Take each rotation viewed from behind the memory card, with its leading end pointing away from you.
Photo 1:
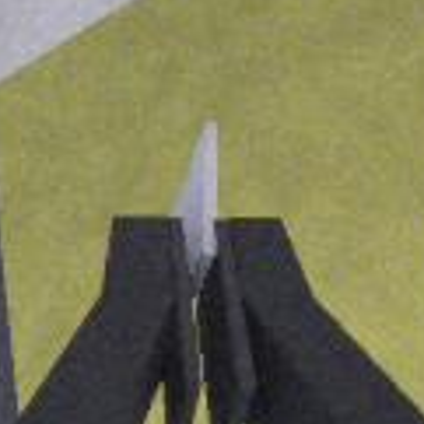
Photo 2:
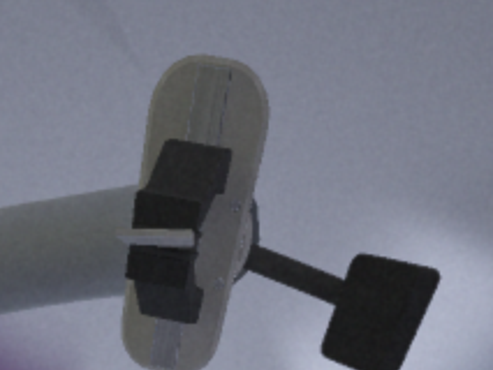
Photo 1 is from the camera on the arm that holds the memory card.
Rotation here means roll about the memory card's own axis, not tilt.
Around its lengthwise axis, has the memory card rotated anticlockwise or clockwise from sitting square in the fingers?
clockwise
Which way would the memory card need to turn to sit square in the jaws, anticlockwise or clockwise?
anticlockwise
